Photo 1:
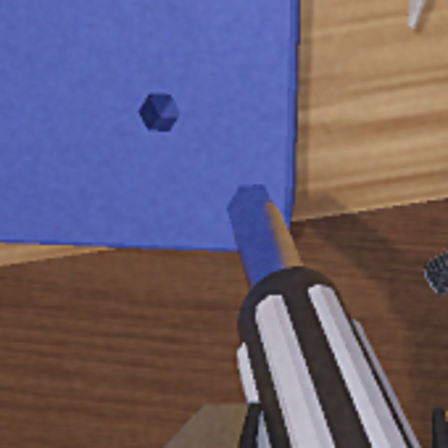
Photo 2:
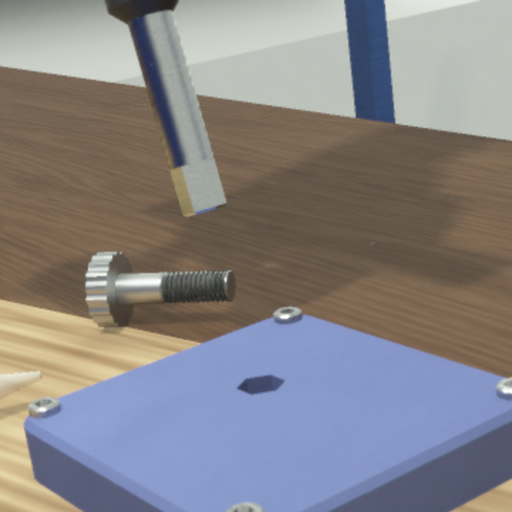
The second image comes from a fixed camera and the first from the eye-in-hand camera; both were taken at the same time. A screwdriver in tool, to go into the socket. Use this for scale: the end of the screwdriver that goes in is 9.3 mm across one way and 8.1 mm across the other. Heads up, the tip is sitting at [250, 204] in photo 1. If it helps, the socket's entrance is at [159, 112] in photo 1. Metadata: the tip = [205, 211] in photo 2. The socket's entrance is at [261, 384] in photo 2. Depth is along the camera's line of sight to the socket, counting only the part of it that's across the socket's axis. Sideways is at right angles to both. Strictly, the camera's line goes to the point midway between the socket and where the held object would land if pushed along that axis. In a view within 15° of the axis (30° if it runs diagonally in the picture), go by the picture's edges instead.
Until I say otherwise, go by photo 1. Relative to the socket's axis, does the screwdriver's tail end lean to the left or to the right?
right
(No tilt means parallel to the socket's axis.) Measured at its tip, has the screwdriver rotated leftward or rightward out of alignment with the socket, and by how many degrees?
Leftward, 14°
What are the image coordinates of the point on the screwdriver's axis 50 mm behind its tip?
[300, 344]
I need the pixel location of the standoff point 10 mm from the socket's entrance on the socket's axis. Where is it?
[148, 125]
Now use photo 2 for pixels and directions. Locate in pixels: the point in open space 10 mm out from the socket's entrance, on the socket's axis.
[254, 336]
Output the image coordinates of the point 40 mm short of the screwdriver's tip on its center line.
[150, 18]
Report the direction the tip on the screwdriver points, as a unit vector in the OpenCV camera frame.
[0.27, 0.96, 0.12]
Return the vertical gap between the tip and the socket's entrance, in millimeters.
29 mm
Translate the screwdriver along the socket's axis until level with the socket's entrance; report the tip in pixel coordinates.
[224, 342]
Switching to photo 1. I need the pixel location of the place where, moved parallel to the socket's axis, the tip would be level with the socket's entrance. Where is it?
[268, 156]
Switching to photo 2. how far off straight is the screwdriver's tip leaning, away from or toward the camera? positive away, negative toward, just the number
-14°
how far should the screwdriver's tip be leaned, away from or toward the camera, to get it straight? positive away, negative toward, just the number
+14°
